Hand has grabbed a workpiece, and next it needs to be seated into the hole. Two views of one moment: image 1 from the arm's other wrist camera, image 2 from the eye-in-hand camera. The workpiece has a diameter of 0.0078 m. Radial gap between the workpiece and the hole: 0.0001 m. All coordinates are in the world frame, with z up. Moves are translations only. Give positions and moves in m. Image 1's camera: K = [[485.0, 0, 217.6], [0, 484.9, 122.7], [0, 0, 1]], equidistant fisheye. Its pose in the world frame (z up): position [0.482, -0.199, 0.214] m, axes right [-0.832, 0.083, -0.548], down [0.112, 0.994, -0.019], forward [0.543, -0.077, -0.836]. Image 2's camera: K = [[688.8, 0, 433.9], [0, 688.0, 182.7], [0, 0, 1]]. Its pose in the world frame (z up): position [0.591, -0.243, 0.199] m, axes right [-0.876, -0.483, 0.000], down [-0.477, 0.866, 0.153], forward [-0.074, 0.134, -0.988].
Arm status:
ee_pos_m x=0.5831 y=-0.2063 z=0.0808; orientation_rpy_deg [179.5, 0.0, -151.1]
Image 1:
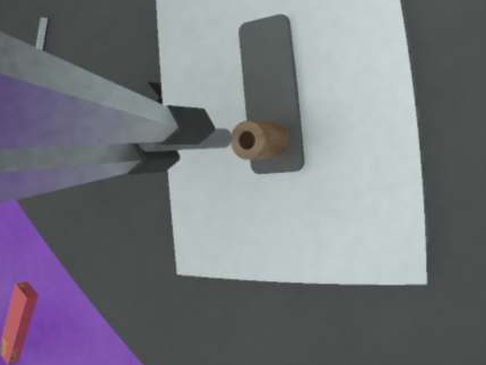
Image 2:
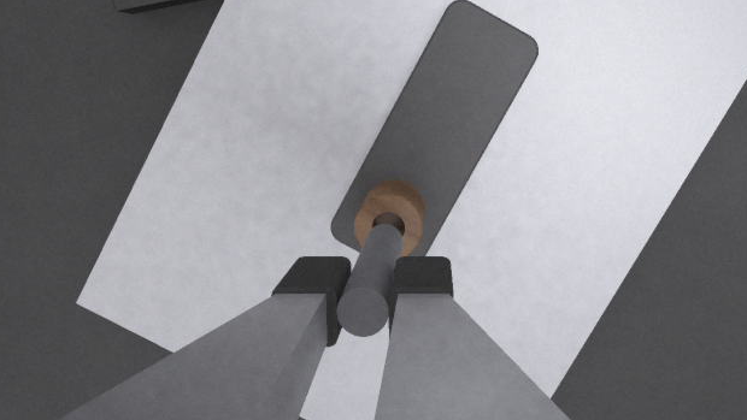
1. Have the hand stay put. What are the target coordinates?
x=0.5831 y=-0.2063 z=0.0808
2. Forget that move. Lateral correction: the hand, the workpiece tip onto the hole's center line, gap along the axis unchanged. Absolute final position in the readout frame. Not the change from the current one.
x=0.5829 y=-0.2052 z=0.0808
